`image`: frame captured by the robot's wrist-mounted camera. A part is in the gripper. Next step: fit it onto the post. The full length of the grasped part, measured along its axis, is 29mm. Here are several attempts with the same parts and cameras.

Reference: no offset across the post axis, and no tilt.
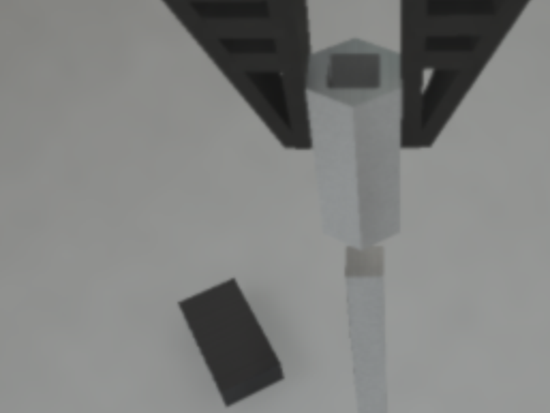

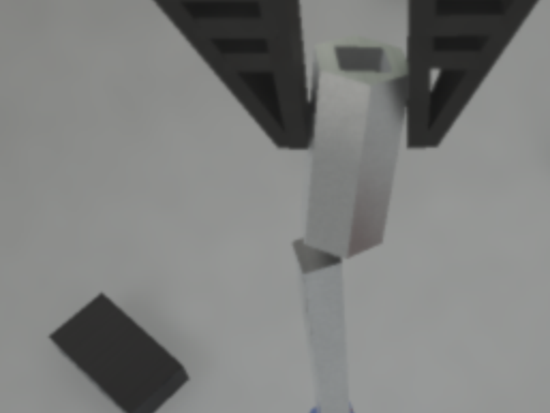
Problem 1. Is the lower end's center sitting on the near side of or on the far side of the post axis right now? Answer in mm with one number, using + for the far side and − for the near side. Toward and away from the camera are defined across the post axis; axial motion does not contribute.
0.9
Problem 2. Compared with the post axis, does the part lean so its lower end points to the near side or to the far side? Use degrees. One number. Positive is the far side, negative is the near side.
-16
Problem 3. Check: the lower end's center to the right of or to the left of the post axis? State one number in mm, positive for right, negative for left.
3.9
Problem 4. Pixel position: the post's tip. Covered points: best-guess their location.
(316, 251)

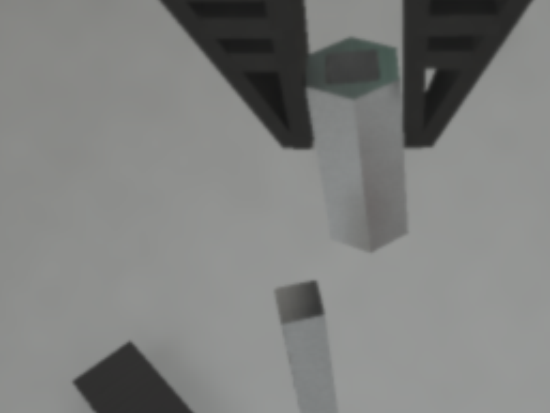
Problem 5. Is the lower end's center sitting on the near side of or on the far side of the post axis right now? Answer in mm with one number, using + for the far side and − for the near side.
12.8
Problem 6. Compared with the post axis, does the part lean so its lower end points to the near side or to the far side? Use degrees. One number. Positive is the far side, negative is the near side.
-3
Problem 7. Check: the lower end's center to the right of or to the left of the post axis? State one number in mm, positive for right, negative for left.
11.4
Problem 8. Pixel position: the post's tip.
(299, 301)

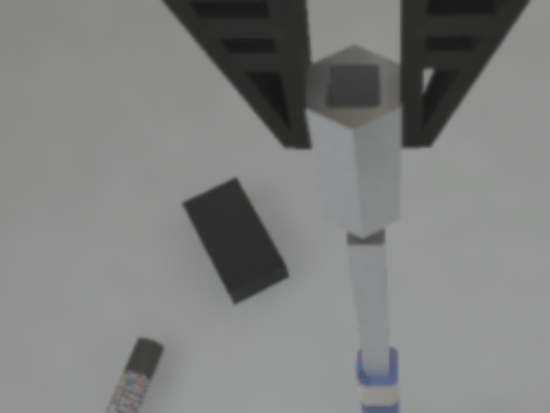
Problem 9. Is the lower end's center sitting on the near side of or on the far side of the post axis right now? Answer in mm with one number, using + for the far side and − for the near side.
0.0
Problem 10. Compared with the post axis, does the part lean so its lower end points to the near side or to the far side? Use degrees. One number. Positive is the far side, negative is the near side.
0
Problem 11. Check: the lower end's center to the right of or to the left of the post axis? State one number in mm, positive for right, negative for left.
0.0
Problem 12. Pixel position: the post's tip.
(365, 227)
